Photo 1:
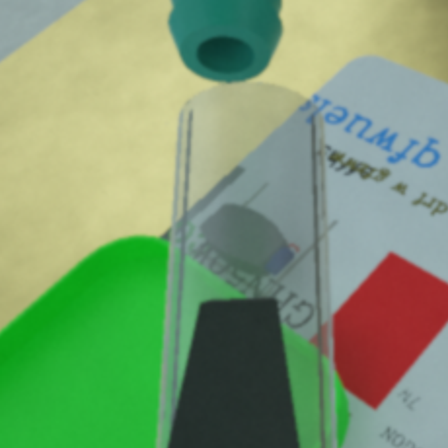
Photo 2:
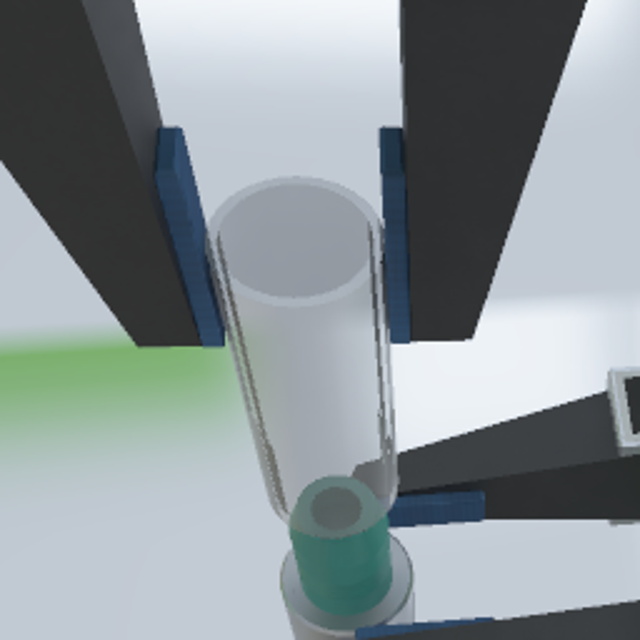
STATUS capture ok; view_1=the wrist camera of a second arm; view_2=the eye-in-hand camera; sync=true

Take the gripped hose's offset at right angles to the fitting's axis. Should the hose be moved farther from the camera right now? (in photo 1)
Yes
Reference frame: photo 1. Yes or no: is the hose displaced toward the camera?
Yes
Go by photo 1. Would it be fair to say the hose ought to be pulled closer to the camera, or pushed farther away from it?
pushed
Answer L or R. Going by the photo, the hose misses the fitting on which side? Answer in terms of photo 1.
R
